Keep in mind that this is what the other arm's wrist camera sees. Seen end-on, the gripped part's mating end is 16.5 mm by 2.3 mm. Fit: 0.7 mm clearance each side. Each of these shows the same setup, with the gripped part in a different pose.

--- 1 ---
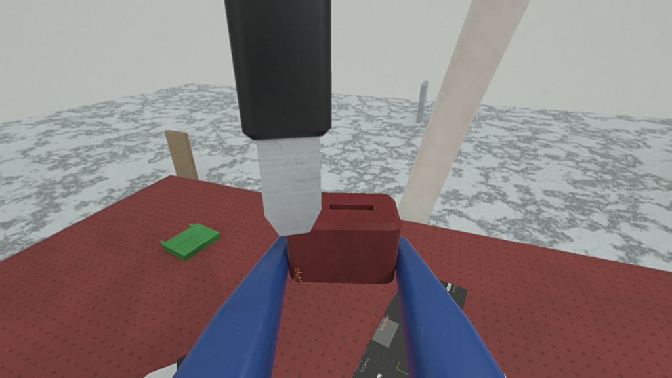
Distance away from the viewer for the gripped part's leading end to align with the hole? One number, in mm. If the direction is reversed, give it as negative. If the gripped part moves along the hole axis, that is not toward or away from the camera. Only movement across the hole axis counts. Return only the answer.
27.7
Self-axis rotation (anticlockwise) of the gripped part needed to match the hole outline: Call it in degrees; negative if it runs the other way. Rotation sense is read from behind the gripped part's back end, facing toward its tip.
-16
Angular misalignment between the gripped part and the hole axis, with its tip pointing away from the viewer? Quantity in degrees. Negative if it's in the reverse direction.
-3
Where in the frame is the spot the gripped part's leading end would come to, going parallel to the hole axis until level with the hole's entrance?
(296, 254)
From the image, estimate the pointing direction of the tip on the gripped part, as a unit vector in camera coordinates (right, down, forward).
[0.00, 0.90, 0.44]

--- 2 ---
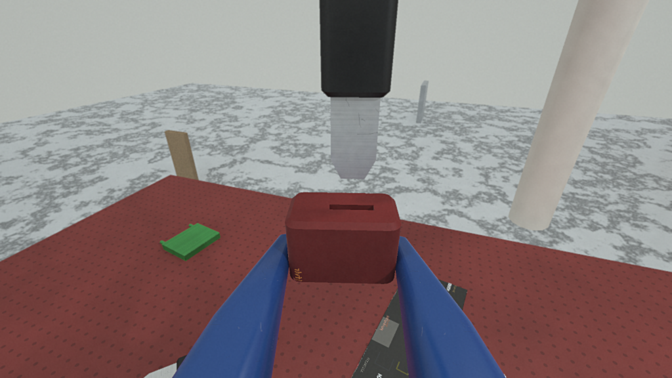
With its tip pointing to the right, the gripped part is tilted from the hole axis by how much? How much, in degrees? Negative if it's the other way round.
0
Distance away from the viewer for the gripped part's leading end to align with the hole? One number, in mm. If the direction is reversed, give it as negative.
0.0
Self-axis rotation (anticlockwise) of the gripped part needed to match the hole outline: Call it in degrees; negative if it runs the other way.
0
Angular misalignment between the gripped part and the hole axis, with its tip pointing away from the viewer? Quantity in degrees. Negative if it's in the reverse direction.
0
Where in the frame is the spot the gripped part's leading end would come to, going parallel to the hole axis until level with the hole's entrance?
(351, 207)
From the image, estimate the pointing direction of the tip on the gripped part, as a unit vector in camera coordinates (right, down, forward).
[0.00, 0.87, 0.49]

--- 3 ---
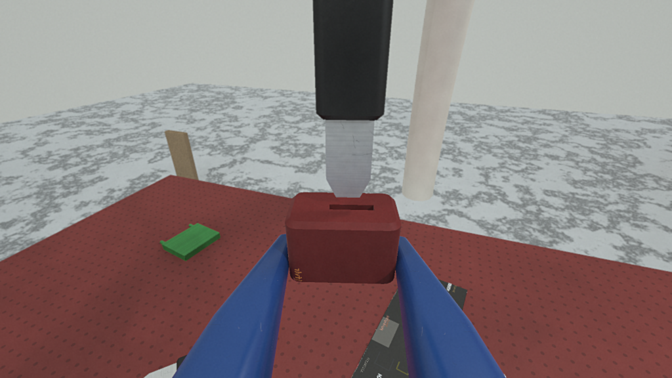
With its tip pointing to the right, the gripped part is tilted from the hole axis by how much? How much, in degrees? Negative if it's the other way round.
0
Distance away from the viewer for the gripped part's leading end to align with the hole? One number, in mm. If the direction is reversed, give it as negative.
2.4
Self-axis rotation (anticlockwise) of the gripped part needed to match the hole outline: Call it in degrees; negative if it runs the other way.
1
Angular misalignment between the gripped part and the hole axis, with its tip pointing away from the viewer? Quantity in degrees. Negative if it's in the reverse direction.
0
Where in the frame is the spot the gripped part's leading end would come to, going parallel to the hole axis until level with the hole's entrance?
(347, 210)
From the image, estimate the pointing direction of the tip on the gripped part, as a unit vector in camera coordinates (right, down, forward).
[0.00, 0.87, 0.49]

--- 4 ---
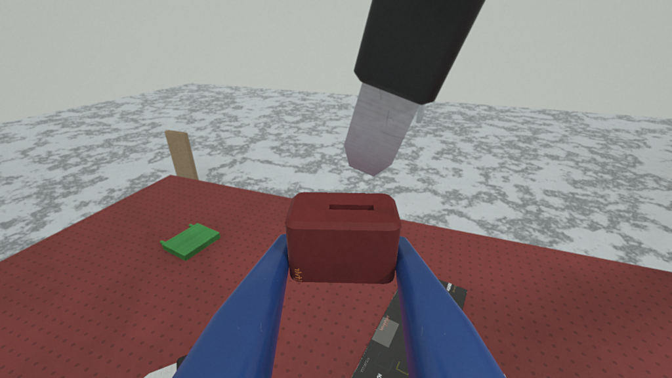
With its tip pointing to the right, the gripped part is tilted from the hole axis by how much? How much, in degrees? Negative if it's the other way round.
-13
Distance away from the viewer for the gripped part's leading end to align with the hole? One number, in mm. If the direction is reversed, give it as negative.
9.4
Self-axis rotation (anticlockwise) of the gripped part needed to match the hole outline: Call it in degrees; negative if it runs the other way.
17
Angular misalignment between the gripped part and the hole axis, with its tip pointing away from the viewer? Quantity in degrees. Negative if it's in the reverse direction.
17
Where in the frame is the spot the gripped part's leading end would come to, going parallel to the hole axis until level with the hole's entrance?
(359, 221)
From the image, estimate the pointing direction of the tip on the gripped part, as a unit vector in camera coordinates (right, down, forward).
[-0.21, 0.67, 0.72]

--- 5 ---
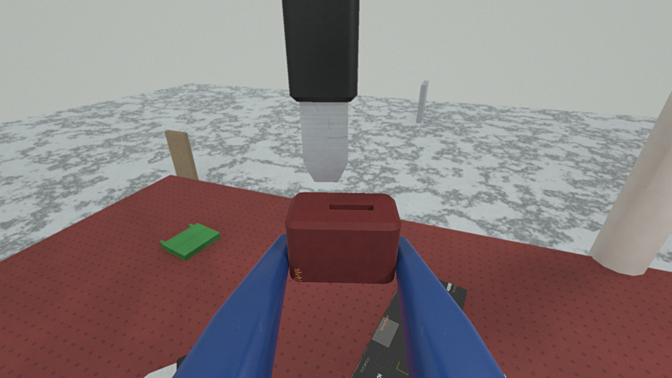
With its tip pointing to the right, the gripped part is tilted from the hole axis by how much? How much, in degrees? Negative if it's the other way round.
1
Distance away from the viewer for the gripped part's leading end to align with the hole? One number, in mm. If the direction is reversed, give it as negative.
-0.5
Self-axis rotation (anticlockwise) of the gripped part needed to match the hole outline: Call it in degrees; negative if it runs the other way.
2
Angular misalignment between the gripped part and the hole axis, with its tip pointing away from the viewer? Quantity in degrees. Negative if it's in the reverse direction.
0
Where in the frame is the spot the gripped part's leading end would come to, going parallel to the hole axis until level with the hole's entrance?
(326, 206)
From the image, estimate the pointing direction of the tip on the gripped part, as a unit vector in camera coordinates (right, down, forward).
[0.01, 0.88, 0.48]
